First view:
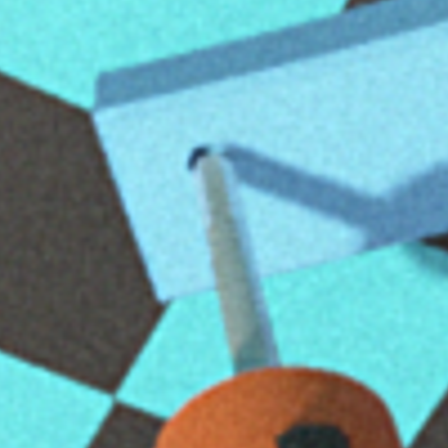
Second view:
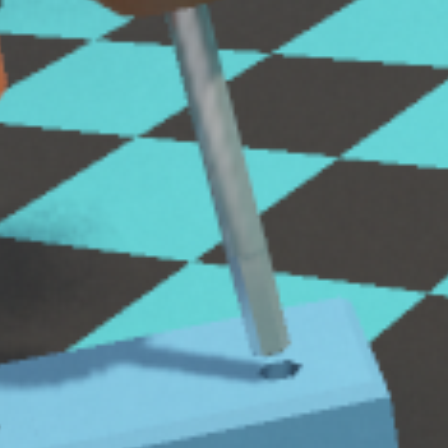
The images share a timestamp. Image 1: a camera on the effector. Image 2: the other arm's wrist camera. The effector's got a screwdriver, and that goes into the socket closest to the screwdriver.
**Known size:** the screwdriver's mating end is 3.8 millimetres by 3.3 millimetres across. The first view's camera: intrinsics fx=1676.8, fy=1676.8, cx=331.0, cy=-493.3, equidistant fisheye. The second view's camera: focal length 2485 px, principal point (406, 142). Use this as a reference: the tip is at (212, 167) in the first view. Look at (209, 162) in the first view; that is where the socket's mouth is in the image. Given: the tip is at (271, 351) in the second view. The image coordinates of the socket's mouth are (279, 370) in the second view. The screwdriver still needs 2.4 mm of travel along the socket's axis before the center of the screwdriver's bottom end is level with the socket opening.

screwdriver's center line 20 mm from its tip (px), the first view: (243, 307)
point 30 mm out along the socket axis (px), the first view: (216, 346)
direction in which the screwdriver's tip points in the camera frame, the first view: [-0.18, -0.23, 0.96]
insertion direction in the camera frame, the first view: [-0.09, -0.12, 0.99]
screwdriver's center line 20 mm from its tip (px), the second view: (220, 146)
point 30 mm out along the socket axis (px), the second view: (229, 70)
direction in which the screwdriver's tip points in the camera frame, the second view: [0.22, 0.95, 0.23]
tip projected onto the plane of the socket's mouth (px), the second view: (275, 374)
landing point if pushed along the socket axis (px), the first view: (212, 155)
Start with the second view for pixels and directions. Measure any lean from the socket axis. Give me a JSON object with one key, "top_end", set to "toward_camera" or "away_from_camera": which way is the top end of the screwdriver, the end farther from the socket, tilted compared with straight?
{"top_end": "away_from_camera"}
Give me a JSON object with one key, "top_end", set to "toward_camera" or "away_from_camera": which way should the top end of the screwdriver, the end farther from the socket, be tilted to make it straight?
{"top_end": "toward_camera"}
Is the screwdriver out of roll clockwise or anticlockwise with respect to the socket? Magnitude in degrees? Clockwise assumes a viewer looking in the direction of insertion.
Can't tell exactly from this view: probably between 15 degrees clockwise and 15 degrees anticlockwise. I'd look again from closer, or from another side.
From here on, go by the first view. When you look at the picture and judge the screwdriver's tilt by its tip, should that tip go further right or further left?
The tip should go further right.
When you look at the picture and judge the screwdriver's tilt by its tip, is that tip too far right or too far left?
The tip is too far left.
